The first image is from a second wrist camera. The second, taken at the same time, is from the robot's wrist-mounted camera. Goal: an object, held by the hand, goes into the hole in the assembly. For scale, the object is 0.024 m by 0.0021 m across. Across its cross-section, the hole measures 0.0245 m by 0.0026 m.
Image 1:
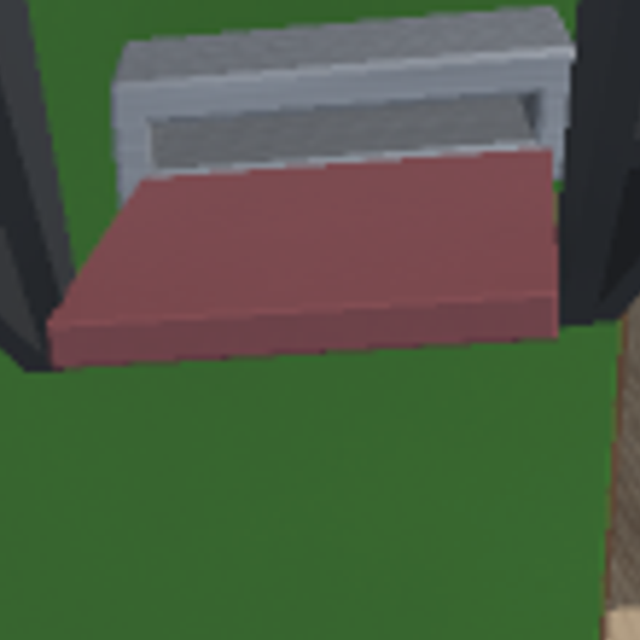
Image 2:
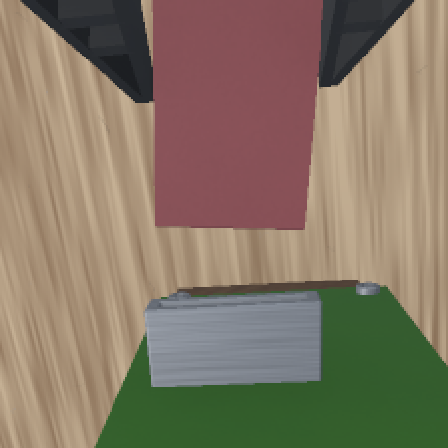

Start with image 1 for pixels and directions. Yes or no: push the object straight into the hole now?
No. Tilt the object's rear end 5.1° to the right, pivoting on its leading end. Then push it straight in.
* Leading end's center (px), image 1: (344, 182)
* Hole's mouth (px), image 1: (342, 134)
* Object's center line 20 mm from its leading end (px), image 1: (318, 267)
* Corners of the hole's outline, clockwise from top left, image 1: (149, 125), (538, 94), (536, 142), (153, 172)
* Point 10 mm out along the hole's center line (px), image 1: (346, 173)
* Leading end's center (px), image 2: (229, 227)
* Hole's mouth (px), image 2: (232, 300)
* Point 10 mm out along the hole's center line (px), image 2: (229, 241)
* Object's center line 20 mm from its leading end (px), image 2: (234, 91)
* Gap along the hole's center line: 12 mm
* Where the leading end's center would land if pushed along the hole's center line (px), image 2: (232, 300)
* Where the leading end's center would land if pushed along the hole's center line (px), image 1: (340, 133)
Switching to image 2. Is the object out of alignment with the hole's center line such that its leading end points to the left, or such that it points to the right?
Left
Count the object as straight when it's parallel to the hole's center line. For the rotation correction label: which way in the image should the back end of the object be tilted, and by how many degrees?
Left, 4.9°
